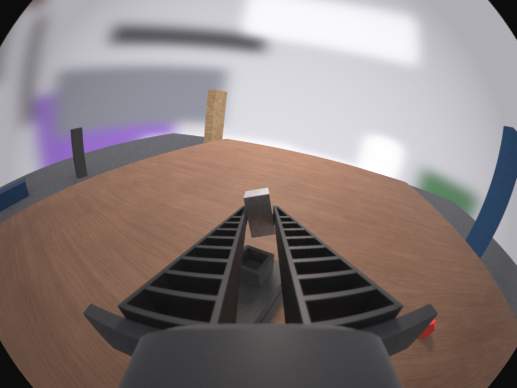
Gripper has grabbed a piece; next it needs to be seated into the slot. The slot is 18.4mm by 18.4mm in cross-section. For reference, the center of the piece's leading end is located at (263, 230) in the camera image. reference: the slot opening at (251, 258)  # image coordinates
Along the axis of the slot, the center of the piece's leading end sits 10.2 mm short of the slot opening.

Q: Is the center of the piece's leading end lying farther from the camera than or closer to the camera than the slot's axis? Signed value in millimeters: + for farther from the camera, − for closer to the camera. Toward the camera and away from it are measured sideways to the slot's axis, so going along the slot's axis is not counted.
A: 21
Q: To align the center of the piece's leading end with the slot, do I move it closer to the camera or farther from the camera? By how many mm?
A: Closer, 21 mm
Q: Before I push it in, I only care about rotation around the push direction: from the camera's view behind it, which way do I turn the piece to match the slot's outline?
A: Clockwise
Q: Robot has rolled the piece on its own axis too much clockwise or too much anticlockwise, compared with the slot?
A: anticlockwise
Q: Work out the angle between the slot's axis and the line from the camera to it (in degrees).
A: 49.2 degrees
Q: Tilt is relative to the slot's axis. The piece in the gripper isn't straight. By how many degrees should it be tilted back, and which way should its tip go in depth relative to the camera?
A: 5.5°, tip away from the camera
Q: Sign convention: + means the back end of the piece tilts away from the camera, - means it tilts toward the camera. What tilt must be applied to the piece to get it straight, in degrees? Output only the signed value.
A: -5.5
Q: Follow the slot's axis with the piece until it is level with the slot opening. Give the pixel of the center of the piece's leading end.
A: (263, 241)
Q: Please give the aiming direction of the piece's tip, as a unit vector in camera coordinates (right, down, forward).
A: [0.17, 0.95, 0.26]
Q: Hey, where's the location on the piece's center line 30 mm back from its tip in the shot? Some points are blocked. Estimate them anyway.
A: (256, 194)
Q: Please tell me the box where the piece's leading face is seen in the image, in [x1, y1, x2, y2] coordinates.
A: [251, 224, 275, 238]
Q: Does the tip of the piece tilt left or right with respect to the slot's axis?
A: Right
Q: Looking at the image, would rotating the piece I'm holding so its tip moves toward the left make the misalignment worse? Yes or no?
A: No
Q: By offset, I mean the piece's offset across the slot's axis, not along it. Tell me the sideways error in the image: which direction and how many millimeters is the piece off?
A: Right, 8 mm
